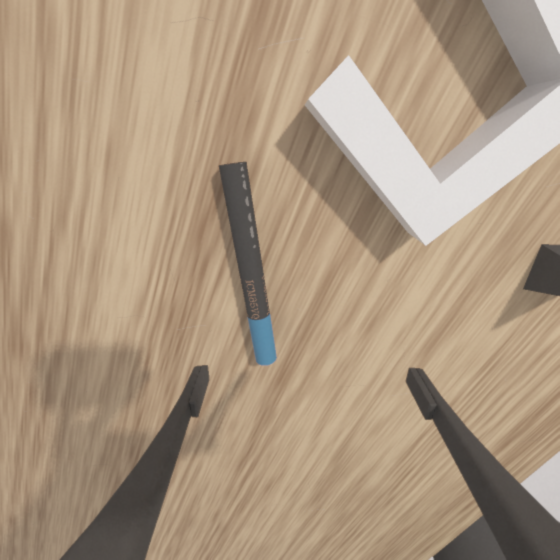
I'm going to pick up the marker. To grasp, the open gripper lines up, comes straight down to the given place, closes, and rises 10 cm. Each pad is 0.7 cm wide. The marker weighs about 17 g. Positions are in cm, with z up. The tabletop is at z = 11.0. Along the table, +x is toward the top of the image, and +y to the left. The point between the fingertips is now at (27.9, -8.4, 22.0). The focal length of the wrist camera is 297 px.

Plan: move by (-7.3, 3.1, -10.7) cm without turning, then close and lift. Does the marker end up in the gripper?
Yes.
